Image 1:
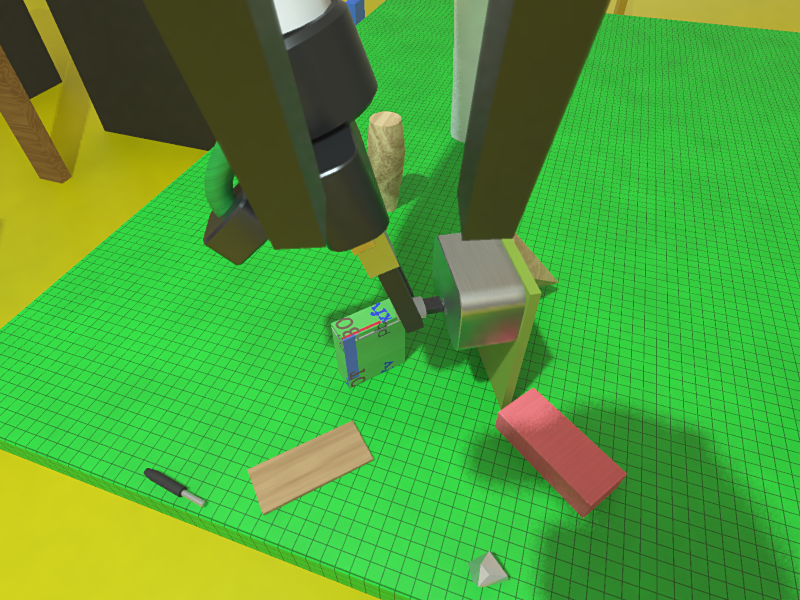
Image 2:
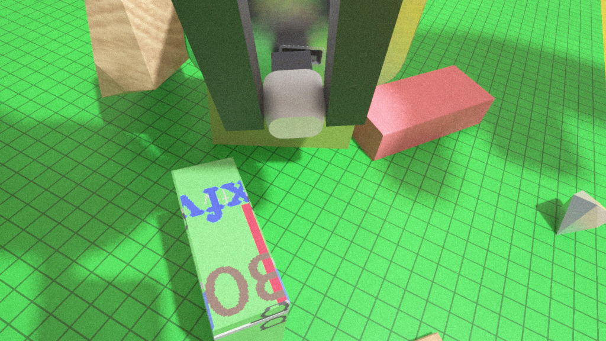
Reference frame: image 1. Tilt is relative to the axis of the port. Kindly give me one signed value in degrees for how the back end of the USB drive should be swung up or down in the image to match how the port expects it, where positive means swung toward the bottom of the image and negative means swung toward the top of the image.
-2°
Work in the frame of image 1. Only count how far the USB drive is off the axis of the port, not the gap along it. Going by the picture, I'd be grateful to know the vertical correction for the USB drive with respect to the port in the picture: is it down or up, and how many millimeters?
Down, 2.7 mm
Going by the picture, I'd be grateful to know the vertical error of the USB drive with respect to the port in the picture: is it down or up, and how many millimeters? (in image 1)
Up, 2.7 mm
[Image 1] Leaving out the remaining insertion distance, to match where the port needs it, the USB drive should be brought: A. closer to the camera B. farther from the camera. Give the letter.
A
